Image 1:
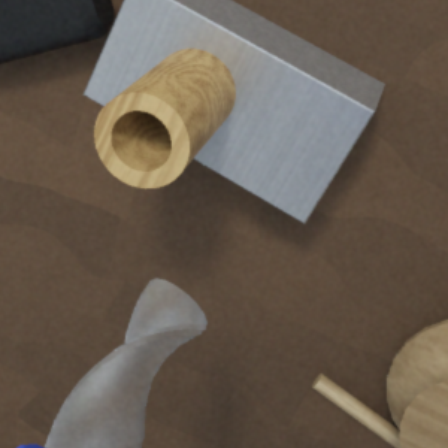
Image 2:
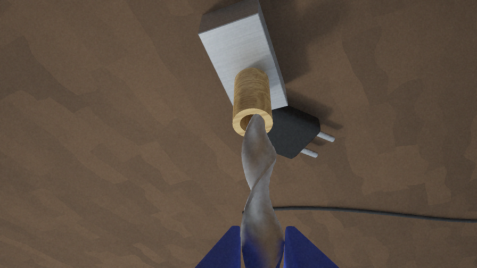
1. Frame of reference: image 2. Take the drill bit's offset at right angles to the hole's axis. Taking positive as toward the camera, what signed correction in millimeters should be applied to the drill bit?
-22.7 mm
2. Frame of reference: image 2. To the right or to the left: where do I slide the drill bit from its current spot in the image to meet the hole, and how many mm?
To the left, 2.1 mm
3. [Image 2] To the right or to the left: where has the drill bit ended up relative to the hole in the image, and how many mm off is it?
To the right, 2.1 mm
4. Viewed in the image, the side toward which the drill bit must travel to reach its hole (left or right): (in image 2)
Left
